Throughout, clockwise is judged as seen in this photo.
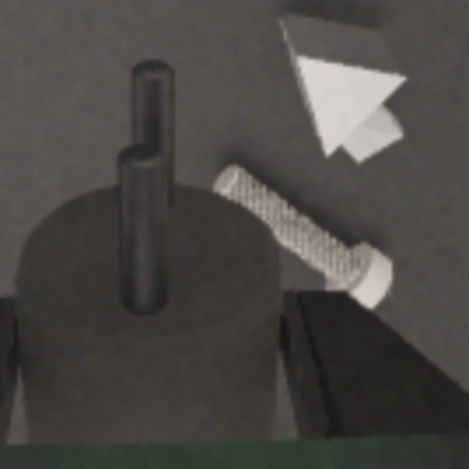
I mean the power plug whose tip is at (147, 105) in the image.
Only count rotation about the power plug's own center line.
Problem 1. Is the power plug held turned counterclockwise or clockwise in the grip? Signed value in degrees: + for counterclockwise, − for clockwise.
-3

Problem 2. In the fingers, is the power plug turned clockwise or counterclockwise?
Clockwise
